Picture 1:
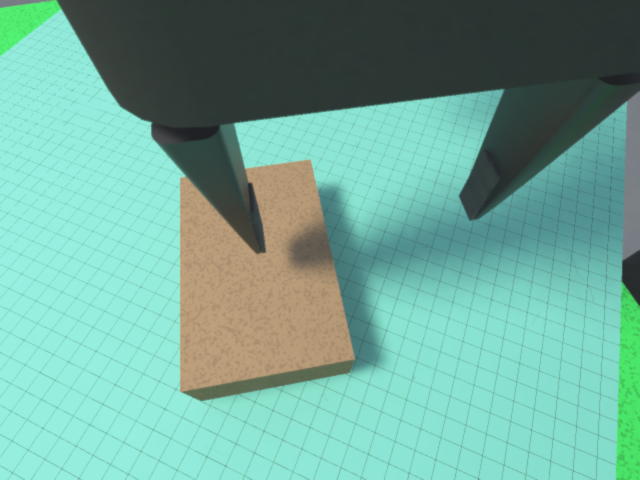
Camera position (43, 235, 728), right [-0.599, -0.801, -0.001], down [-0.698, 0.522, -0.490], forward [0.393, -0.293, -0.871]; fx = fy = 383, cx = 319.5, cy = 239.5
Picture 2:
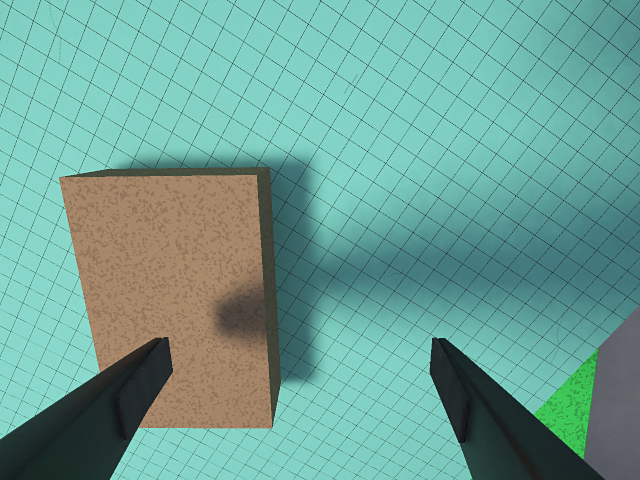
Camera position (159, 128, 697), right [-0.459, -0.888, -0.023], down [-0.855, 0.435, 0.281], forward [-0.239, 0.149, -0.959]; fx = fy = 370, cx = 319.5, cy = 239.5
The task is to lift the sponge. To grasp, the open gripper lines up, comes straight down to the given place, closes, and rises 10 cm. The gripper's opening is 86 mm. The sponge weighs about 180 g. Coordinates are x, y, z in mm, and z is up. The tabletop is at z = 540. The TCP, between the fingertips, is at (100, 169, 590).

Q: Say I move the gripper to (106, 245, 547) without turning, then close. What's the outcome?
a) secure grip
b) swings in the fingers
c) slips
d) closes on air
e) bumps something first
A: e

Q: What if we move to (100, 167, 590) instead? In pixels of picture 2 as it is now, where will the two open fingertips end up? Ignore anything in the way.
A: (175, 351) and (435, 352)

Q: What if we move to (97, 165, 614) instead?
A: (152, 406) and (468, 409)

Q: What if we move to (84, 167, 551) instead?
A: (230, 329) and (424, 329)

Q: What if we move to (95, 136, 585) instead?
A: (265, 318) and (524, 318)
